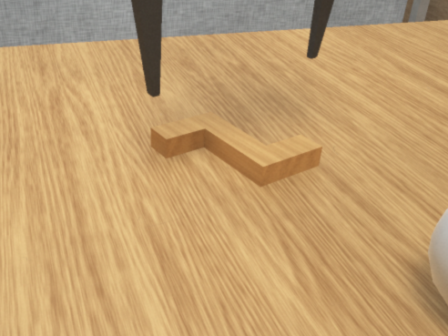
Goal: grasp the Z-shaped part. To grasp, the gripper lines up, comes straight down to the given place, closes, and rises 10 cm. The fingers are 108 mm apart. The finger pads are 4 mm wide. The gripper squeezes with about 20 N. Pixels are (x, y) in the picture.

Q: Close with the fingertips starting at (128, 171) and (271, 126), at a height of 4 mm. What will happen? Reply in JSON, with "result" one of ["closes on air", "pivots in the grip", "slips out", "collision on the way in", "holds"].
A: {"result": "holds"}
